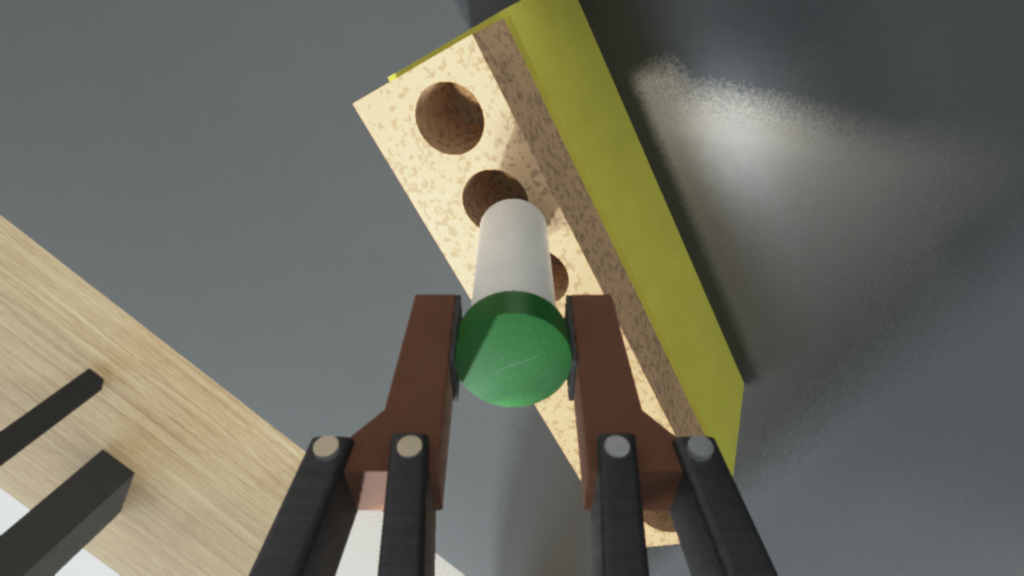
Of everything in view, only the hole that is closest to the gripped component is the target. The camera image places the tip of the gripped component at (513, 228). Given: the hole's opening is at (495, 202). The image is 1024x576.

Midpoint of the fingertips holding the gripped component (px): (513, 315)
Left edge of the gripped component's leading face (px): (483, 228)
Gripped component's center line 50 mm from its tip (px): (513, 315)
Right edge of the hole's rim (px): (529, 206)
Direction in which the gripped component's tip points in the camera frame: [0.00, -0.51, 0.86]
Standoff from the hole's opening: 6.2 mm
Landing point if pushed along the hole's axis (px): (518, 220)
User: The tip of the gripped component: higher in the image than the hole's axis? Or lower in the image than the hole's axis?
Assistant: Lower
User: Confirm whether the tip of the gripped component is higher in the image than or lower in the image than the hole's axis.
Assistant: Lower
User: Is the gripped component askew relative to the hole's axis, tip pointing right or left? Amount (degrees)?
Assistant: Left, 15 deg
